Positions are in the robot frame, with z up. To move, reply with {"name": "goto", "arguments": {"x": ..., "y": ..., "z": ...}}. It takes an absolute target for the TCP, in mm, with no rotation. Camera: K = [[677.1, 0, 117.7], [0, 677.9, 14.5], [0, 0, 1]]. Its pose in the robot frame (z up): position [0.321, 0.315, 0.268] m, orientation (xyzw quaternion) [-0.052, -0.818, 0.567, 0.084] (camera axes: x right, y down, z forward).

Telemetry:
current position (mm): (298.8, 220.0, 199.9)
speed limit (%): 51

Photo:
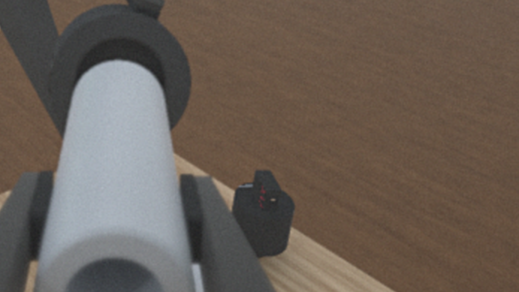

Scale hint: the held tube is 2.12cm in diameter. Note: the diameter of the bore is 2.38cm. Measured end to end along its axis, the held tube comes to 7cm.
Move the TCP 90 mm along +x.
{"name": "goto", "arguments": {"x": 388.8, "y": 220.0, "z": 199.9}}
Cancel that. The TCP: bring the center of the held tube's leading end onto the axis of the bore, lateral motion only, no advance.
{"name": "goto", "arguments": {"x": 296.7, "y": 220.3, "z": 200.0}}
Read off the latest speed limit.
51%
